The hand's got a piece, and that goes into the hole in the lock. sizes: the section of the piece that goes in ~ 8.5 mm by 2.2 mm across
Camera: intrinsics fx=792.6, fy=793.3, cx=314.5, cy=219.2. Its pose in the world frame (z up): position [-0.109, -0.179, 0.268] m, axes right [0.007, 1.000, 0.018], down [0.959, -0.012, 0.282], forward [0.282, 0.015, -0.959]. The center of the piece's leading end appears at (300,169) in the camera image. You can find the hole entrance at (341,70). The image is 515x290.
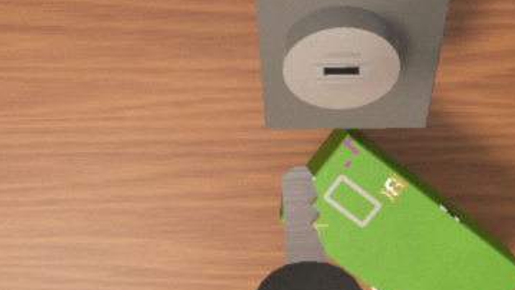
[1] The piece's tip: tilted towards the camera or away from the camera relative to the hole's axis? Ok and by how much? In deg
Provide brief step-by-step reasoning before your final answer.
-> Tip at (300,169)
30 mm back along its center line: (307,284)
If it were straight, that would be at (301,287)
The difference has a component of 2.5 px towards the camera
At about 2.27 px/mm, that's 2.5 / 2.27 = 1.1 mm
Its tail end leans asin(1.1 / 30) = 2° that way, so its tip points away from the camera
Answer: away, 2 degrees
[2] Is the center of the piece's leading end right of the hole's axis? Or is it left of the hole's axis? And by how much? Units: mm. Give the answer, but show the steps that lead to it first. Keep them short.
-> Tip at (300,169), hole at (341,70)
Gap along the axis ≈ 36.1 mm
Pushed straight in, it lands at (299,52)
Its miss has a component of 41.9 px left
Scale that way ≈ 3.94 px/mm
Offset = 41.9 / 3.94 = 10.6 mm
Answer: left, 10.6 mm
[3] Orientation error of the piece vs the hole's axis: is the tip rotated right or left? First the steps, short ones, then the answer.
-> Tip at (300,169)
30 mm back along its center line: (307,284)
If it were straight, that would be at (301,287)
The difference has a component of 6.4 px right
At about 4.88 px/mm, that's 6.4 / 4.88 = 1.3 mm
Its tail end leans asin(1.3 / 30) = 2° that way, so its tip points left
Answer: left
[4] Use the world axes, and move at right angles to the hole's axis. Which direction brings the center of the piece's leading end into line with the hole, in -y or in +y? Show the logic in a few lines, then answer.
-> Move right ≈ 10.6 mm, along [-0.03, 1.00, 0.02]
Move away from the camera ≈ 7.3 mm, along [0.75, 0.03, -0.66]
y: 10.6 × 1.0 + 7.3 × 0.03 = 10.8 mm
Answer: +y
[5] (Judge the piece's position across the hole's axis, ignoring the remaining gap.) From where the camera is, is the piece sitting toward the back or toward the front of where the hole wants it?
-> front
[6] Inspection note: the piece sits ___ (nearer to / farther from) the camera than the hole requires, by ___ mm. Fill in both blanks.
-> Nearer to, 7.3 mm
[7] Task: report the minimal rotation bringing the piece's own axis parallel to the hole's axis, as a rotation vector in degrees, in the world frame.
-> [2, 2, -2]
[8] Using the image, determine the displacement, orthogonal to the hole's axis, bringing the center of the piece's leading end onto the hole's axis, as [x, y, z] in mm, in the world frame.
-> [5.2, 10.9, -4.6]
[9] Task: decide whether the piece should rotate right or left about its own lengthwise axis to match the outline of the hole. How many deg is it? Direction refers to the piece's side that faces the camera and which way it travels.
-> 0 degrees
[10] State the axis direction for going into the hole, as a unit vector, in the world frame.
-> [-0.66, 0.00, -0.75]
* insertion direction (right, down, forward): [-0.02, -0.85, 0.53]
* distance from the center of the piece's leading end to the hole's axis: 12.9 mm
